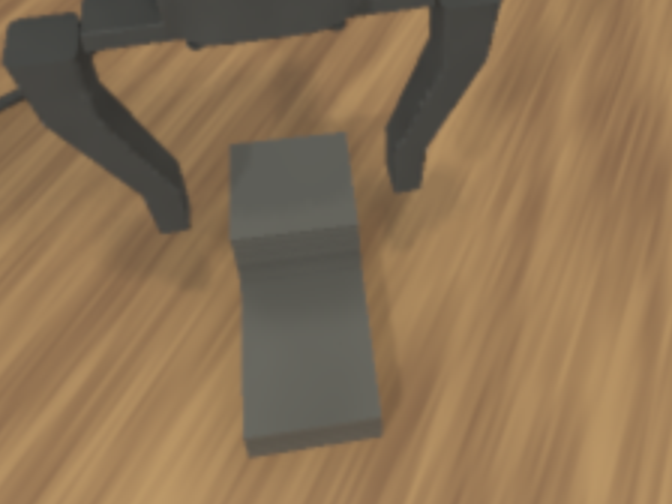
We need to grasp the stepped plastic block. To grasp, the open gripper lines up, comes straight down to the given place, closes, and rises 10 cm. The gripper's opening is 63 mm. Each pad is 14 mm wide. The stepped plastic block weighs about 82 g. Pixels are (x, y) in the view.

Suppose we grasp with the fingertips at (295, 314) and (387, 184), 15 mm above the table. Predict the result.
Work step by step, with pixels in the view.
Way in: clear.
The fingers overlap it by 20 mm from their tips.
They meet a corner or a slope.
That's too steep for friction to hold.
Answer: It slips out as the fingers close.
